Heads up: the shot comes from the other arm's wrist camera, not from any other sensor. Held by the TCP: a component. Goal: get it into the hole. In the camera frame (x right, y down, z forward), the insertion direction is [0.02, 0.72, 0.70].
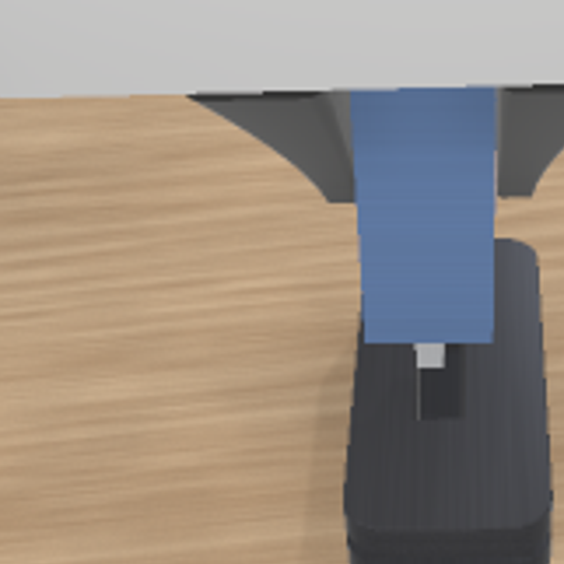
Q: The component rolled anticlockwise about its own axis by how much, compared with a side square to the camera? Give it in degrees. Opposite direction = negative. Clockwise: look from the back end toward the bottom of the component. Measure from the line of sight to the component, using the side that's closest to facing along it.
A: -2
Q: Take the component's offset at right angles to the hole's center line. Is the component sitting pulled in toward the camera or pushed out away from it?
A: Pushed out away from the camera, 2 mm.
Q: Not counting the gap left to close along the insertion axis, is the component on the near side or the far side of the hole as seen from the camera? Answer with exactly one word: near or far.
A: far
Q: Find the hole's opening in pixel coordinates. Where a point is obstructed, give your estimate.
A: (439, 371)
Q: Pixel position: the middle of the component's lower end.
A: (431, 332)
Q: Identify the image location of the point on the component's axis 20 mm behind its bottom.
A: (429, 242)
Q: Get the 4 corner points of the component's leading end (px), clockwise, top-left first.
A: (420, 298), (444, 298), (443, 368), (417, 368)
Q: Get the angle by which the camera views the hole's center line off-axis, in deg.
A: 52°
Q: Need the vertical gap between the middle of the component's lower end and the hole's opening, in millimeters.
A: 8 mm
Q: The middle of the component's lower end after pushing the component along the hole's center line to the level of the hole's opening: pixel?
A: (432, 365)
